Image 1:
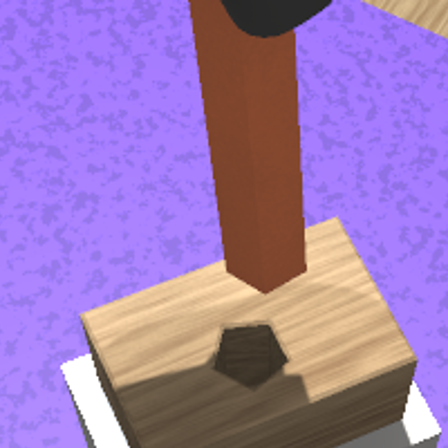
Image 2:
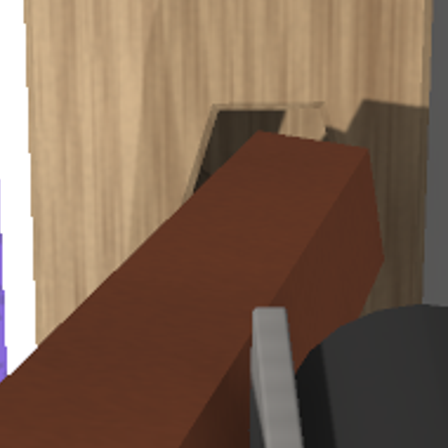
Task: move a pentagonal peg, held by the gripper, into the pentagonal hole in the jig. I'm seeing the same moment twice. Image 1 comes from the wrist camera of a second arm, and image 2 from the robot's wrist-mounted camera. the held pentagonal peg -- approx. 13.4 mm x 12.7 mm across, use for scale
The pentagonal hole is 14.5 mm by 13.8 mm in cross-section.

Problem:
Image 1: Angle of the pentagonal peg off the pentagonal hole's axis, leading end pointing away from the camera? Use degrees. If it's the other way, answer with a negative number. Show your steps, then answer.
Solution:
If it were straight, the pentagonal peg would be seen about 33° from end-on
It's seen about 41° from end-on
Its tail end leans 41 - 33 = 8° further from the camera, so its leading end points nearer to the camera
Final answer: -8

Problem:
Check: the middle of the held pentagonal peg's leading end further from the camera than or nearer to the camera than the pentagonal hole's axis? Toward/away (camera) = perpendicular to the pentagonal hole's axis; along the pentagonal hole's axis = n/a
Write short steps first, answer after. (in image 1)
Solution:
Leading end at (266, 261), pentagonal hole at (249, 352)
Gap along the axis ≈ 32.8 mm
Pushed straight in, it lands at (266, 357)
Its miss has a component of 4.9 px nearer to the camera
Scale that way ≈ 4.6 px/mm
Offset = 4.9 / 4.6 = 1.1 mm
Final answer: nearer

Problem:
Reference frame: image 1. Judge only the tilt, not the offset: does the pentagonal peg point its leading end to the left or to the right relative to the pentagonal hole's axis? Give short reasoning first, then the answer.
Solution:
Leading end at (266, 261)
30 mm back along its center line: (254, 122)
If it were straight, that would be at (267, 143)
The difference has a component of 12.6 px to the left
At about 6.95 px/mm, that's 12.6 / 6.95 = 1.8 mm
Its tail end leans asin(1.8 / 30) = 3° that way, so its leading end points to the right
Final answer: right

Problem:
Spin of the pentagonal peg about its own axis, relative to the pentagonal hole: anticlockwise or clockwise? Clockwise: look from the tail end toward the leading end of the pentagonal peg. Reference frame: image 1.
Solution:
clockwise

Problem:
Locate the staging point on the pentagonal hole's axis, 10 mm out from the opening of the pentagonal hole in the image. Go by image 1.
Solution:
(249, 326)

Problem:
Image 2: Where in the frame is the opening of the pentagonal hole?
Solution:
(268, 180)

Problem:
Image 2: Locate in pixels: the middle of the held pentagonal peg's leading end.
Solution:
(300, 216)

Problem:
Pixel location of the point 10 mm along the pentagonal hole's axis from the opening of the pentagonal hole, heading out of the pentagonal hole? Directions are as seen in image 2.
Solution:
(268, 199)

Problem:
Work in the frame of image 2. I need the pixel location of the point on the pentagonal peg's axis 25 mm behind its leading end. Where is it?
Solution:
(252, 286)

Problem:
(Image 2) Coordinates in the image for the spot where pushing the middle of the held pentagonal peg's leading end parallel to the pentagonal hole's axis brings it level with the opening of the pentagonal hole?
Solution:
(293, 151)

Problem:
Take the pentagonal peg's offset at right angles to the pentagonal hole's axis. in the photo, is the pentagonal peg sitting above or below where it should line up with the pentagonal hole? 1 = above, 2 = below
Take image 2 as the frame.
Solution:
1

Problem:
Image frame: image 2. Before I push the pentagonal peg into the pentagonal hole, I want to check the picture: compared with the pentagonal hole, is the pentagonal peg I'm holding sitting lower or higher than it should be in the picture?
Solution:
higher
